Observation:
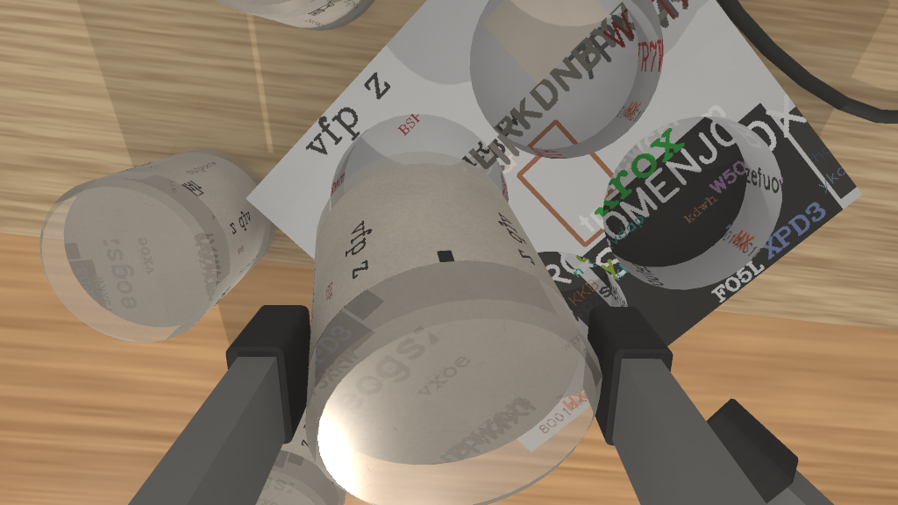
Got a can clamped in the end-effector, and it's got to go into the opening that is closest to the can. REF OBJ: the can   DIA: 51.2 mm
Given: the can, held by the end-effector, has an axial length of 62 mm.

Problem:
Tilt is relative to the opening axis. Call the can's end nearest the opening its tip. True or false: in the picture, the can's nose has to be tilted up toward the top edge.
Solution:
False
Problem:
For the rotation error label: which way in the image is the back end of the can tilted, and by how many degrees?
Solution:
Right, 10.3°
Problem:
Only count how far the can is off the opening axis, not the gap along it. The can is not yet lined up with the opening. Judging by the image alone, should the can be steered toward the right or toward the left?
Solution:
Toward the left
